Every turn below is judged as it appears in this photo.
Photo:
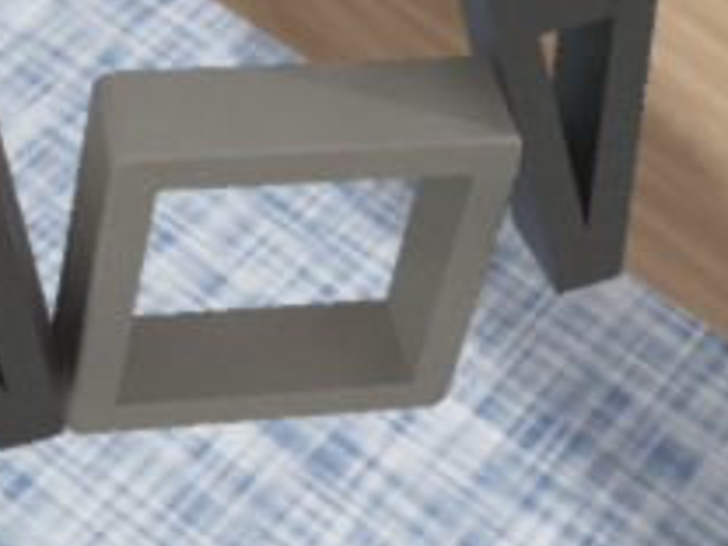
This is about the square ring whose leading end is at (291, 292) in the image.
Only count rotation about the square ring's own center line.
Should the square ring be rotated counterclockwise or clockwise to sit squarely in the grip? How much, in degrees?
counterclockwise, 18°
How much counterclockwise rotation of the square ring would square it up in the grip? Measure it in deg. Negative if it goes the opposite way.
18
